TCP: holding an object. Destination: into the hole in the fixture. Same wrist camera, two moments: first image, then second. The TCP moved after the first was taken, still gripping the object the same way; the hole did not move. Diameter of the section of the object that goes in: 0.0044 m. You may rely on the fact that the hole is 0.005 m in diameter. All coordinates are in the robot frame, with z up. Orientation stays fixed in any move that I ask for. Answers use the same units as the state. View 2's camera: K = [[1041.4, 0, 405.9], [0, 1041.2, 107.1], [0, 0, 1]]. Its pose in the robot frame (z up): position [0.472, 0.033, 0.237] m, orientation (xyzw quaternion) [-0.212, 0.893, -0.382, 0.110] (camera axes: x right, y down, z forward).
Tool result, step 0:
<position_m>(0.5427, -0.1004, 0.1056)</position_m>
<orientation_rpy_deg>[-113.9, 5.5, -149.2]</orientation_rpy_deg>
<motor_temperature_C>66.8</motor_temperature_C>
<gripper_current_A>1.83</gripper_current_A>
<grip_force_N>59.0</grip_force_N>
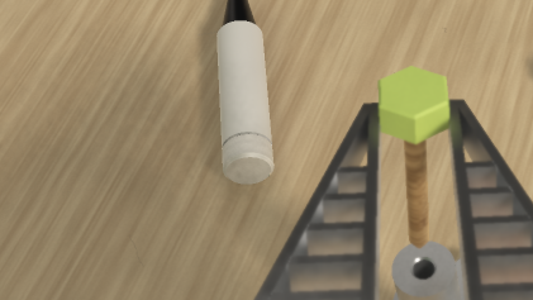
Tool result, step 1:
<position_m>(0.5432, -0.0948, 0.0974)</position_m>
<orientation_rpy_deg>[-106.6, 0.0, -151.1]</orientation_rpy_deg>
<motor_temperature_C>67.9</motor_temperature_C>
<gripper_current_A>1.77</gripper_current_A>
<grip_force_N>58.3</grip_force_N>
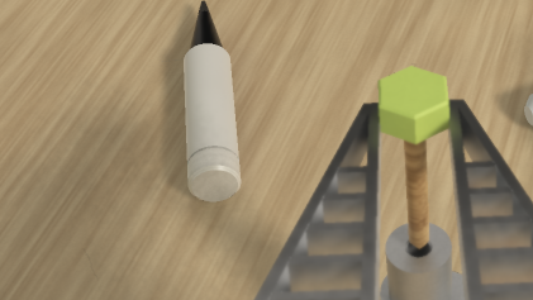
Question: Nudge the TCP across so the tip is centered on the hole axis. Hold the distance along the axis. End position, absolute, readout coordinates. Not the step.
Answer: (0.5433, -0.0946, 0.0974)
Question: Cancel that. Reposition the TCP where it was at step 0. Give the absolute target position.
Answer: (0.5427, -0.1004, 0.1056)
